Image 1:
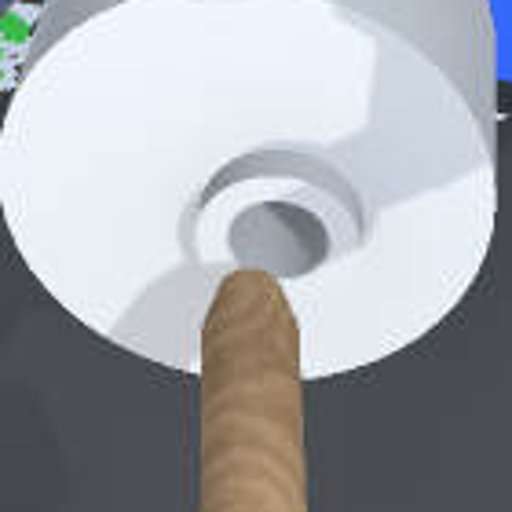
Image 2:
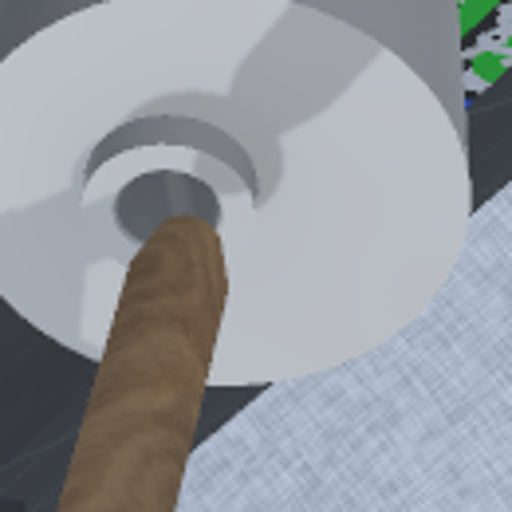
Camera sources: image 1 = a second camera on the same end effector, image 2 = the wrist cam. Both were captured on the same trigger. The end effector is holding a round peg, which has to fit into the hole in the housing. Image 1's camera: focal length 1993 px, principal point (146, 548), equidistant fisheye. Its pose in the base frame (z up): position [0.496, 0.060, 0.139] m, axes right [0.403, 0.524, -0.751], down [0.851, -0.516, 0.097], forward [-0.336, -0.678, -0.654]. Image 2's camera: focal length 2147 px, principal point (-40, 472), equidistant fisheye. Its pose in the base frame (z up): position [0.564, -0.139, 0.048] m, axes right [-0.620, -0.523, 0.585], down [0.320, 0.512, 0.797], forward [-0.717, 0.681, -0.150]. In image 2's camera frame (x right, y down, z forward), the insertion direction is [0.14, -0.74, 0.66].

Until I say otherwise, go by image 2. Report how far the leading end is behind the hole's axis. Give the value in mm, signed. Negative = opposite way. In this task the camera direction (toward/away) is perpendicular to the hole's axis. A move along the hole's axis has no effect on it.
-1.6
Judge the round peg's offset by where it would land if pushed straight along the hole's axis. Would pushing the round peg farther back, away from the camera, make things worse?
No
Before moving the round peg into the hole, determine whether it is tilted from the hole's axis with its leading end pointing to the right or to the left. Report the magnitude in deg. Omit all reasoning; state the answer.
right, 6.4 deg
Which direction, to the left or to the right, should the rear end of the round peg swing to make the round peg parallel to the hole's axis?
right
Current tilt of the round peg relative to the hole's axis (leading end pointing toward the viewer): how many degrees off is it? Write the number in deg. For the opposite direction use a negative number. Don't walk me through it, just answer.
-0.3
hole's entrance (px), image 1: (277, 243)
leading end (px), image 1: (249, 292)
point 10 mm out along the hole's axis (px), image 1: (267, 317)
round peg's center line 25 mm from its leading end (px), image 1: (253, 503)
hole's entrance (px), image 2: (168, 212)
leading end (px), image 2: (188, 241)
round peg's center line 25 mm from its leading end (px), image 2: (129, 461)
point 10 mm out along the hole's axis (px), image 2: (159, 293)
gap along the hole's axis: 5.2 mm
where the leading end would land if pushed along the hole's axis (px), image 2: (192, 200)
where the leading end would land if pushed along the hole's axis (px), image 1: (255, 254)
